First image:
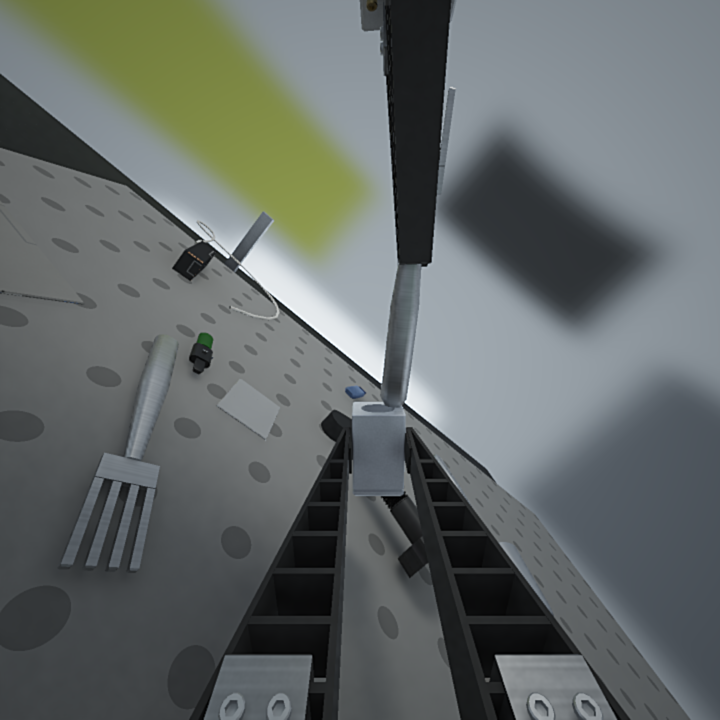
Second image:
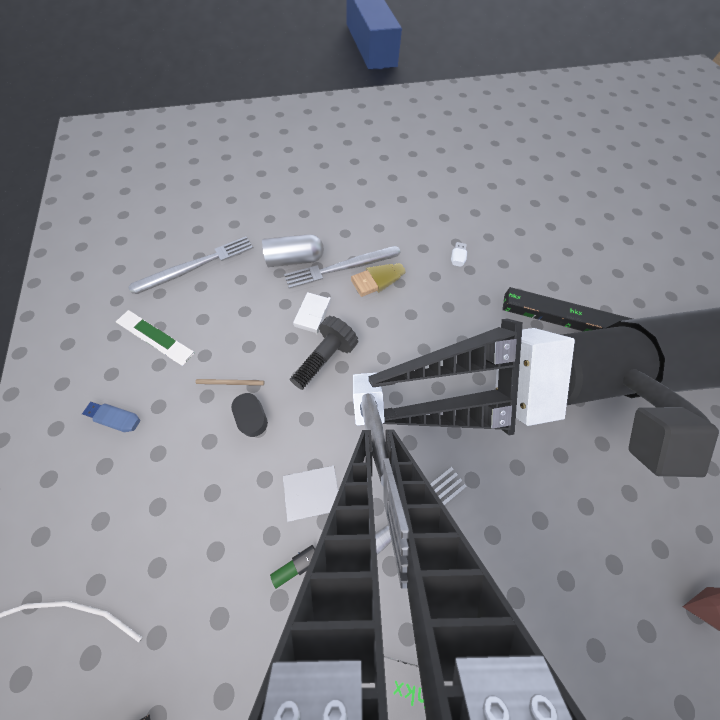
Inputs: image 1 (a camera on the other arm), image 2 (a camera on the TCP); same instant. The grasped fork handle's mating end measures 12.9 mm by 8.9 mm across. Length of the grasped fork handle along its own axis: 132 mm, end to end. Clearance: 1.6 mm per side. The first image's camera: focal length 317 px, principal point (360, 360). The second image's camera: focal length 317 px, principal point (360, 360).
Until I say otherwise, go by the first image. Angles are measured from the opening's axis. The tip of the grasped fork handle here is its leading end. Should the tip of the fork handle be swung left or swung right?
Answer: It should be swung right.

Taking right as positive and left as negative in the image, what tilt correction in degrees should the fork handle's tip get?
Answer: 6°

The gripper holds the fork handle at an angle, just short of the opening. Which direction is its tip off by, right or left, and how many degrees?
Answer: Left, 6 degrees

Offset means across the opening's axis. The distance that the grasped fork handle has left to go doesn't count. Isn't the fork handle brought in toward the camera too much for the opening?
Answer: No

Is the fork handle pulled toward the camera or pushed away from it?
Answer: pushed

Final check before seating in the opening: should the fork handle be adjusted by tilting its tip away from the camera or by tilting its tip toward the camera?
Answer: It should be adjusted by tilting its tip 2° toward the camera.

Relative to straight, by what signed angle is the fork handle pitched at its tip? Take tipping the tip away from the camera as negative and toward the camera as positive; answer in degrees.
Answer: -2°

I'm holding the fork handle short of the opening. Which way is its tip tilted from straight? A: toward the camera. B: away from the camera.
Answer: B

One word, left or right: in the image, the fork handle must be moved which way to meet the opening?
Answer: left

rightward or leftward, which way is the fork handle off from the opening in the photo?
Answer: rightward

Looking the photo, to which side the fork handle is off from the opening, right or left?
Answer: Right
